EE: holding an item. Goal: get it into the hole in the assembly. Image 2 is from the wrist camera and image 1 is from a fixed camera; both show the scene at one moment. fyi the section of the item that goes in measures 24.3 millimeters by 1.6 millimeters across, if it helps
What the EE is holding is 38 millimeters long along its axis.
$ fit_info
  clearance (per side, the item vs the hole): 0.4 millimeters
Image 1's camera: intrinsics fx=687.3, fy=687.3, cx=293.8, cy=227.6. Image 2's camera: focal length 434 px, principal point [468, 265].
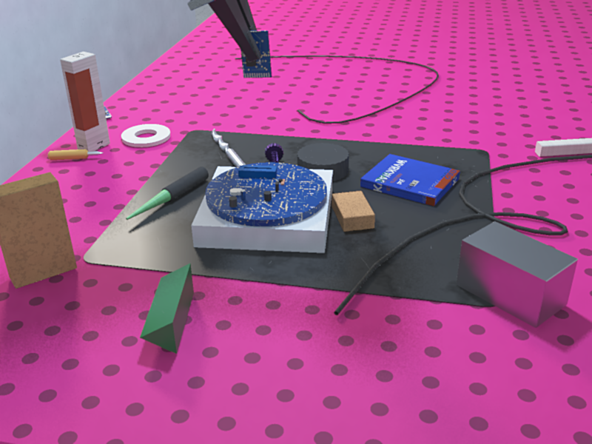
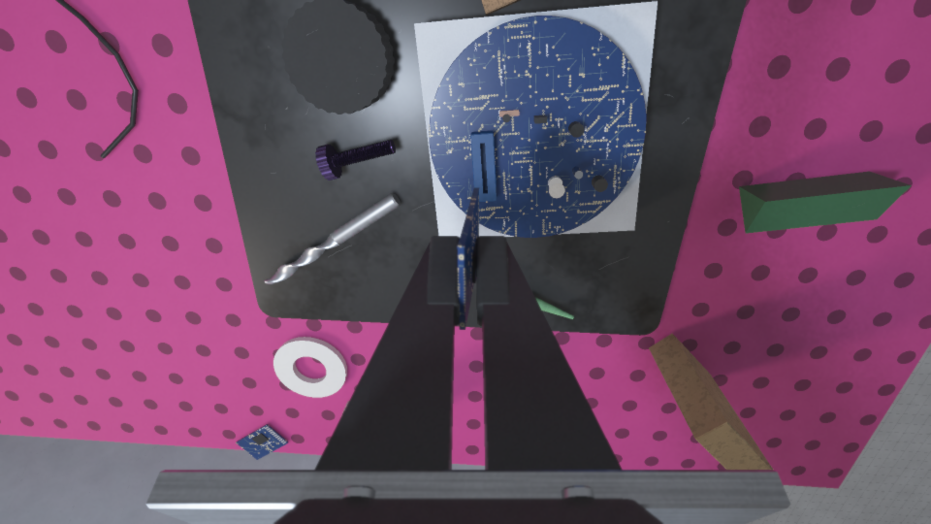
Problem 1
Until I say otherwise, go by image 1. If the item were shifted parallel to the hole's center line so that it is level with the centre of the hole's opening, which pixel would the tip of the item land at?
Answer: [261, 167]
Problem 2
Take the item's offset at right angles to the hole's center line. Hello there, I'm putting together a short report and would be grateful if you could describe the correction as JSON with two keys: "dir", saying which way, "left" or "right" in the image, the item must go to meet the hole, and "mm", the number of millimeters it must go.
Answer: {"dir": "left", "mm": 4}
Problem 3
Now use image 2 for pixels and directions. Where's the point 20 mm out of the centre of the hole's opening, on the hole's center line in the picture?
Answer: [483, 180]
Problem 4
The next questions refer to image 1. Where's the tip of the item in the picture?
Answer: [257, 77]
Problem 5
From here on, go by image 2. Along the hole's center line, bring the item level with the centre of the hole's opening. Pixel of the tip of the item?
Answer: [482, 161]
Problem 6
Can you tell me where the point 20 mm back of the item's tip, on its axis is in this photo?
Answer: [469, 254]
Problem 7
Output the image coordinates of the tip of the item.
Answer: [476, 224]
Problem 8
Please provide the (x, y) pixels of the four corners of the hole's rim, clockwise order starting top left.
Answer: [479, 143], [484, 142], [487, 193], [483, 193]
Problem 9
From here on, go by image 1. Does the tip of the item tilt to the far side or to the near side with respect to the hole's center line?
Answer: near side
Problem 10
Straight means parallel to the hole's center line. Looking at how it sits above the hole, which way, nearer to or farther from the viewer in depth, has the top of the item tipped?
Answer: Away from the viewer
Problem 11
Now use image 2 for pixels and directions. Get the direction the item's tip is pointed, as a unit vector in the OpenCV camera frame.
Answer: [0.11, -0.50, 0.86]
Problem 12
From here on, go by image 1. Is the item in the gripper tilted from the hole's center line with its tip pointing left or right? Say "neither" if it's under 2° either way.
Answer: right
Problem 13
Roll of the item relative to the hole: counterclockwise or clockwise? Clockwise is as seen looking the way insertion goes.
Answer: clockwise
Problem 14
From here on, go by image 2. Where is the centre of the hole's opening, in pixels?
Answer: [484, 168]
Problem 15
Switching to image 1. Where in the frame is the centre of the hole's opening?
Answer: [257, 168]
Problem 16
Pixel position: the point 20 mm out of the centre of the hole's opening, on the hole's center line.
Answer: [256, 147]
